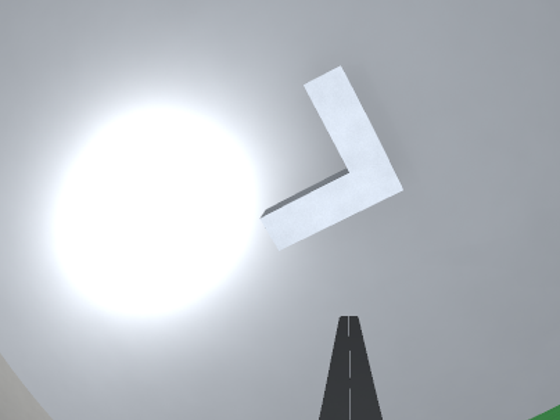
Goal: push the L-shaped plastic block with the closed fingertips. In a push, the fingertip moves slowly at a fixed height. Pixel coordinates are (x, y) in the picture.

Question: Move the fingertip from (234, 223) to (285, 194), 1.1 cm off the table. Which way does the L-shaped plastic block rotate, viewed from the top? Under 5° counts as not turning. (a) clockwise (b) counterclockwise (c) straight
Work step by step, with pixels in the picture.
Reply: In the picture, it goes mostly right.
The center of mass is at (336, 168).
The push's line passes through the center of mass.
Pushing right, through the center of mass, slides it with almost no turn.
Answer: c
